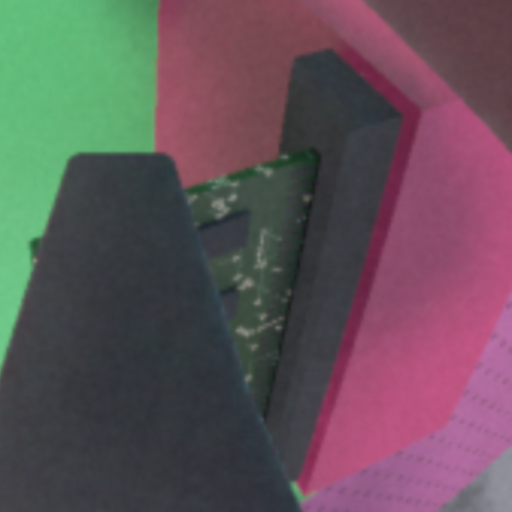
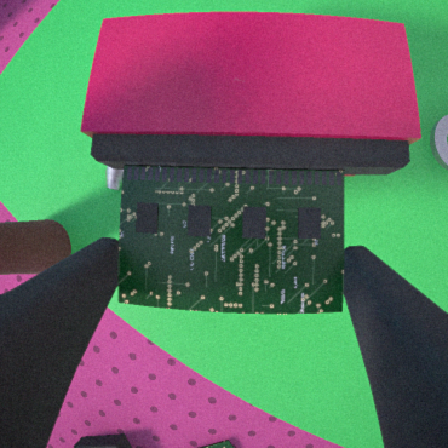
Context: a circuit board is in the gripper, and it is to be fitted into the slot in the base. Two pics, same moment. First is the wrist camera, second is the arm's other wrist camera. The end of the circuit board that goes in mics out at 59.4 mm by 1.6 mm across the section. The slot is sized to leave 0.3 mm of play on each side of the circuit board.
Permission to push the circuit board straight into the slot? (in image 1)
Yes. It's lined up and straight, so push it straight in.
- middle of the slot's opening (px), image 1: [285, 308]
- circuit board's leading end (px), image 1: [284, 307]
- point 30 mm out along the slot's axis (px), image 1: [101, 380]
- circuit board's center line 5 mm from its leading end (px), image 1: [256, 318]
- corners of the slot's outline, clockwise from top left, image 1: [311, 148], [321, 158], [265, 424], [258, 414]
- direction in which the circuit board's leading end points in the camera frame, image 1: [0.89, -0.34, 0.29]
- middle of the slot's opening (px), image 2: [232, 167]
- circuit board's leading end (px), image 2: [231, 168]
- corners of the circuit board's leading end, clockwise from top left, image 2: [126, 165], [340, 170], [339, 171], [128, 166]
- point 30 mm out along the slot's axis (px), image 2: [229, 283]
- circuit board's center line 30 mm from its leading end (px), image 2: [228, 283]
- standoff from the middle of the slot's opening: 0 mm
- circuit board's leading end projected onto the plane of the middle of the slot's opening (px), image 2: [231, 167]
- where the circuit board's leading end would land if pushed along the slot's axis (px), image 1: [285, 307]
